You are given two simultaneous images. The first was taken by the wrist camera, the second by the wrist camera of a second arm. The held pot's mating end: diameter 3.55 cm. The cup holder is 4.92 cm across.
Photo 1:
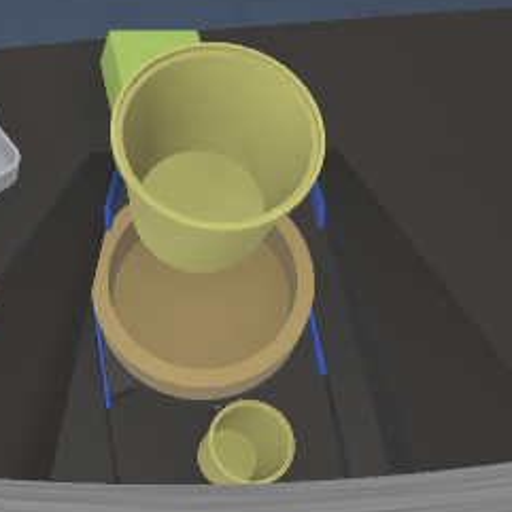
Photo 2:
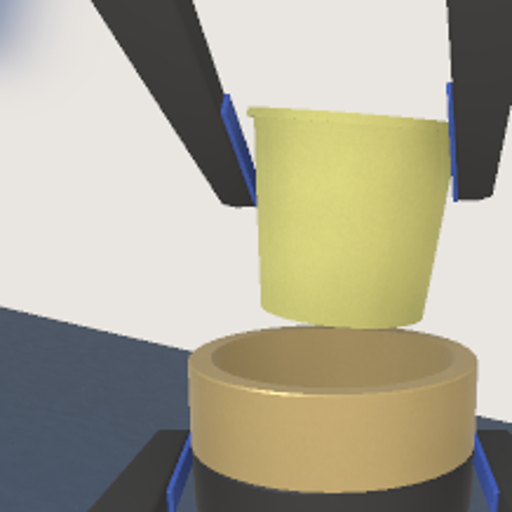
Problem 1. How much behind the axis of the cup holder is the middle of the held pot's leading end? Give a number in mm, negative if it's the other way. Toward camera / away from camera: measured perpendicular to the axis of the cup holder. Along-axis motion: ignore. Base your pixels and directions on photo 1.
17
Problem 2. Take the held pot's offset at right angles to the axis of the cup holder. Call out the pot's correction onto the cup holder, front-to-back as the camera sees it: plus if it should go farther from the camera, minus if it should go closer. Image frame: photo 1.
-17 mm
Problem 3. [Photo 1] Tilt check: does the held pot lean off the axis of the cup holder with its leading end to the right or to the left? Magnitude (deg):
left, 4°
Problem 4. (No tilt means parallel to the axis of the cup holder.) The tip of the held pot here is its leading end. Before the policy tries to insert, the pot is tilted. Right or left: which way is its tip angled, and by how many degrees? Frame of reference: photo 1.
Left, 4 degrees
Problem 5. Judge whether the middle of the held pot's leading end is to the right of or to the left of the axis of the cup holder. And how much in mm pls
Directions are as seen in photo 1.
left, 2 mm
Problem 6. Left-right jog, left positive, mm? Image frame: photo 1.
-2 mm
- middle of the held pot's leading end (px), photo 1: (200, 209)
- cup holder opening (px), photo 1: (202, 277)
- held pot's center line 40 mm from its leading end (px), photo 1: (218, 135)
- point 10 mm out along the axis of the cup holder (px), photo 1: (203, 264)
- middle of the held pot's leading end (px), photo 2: (341, 309)
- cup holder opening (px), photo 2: (332, 354)
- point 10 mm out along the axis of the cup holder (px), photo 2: (332, 305)
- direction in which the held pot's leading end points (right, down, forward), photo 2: [-0.08, 0.97, 0.23]
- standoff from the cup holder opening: 6 mm
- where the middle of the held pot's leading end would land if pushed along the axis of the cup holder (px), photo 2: (341, 335)
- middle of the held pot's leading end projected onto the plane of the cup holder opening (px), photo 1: (199, 217)
